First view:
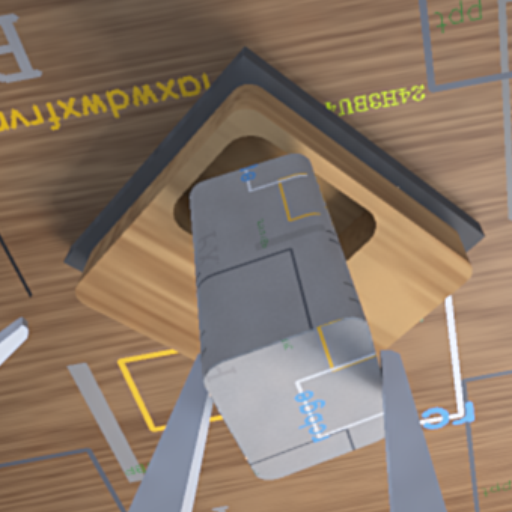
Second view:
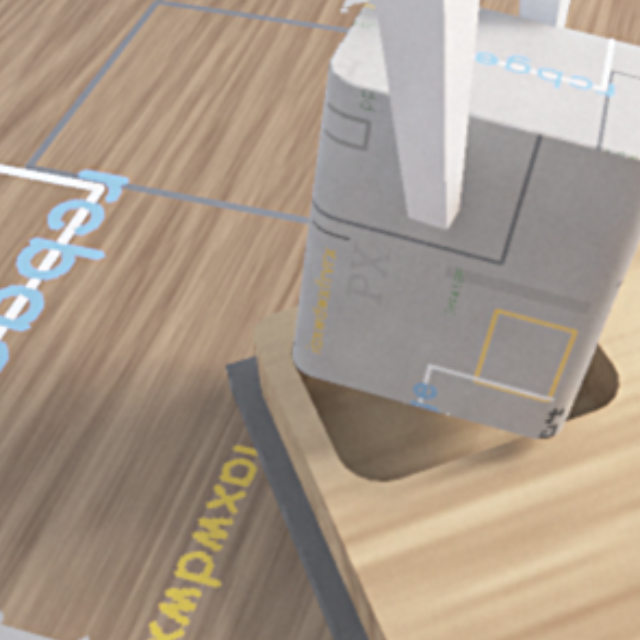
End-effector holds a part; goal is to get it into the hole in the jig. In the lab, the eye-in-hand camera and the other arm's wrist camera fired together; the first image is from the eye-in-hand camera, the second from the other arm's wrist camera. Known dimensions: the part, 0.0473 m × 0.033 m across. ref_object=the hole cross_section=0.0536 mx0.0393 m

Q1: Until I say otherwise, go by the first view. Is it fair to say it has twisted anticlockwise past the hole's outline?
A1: No
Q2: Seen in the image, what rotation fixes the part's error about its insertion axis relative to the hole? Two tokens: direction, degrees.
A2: anticlockwise 36
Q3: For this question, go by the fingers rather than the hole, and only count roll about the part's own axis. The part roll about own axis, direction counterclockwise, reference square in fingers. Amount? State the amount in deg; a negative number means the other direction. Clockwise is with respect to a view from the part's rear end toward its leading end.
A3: +11
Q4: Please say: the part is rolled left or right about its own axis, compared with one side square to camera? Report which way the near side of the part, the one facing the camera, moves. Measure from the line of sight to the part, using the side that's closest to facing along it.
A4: Left
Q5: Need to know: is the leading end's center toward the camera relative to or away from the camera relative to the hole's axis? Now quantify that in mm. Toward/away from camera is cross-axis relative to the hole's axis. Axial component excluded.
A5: Toward, 1.8 mm
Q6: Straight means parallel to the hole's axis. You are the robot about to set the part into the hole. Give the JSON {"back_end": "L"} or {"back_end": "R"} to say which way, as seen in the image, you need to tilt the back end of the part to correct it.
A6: {"back_end": "L"}
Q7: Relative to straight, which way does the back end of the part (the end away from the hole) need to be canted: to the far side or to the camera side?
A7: Camera side
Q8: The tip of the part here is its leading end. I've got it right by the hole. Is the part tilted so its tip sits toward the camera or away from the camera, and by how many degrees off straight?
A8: Tip toward the camera, 5°
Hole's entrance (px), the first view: (276, 220)
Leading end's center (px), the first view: (268, 228)
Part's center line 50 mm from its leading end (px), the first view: (305, 391)
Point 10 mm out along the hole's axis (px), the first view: (276, 242)
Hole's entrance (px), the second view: (452, 363)
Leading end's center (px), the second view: (439, 346)
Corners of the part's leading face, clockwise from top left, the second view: (336, 258), (578, 324), (559, 447), (284, 369)
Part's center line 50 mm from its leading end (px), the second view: (508, 87)
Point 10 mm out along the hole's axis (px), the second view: (455, 326)
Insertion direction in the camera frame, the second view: [0.02, 0.61, 0.79]
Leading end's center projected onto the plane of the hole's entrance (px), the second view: (438, 368)
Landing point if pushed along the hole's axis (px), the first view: (269, 215)
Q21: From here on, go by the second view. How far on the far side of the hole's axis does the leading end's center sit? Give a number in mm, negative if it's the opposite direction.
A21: -1.3
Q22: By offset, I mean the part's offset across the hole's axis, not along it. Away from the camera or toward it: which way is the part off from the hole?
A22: toward
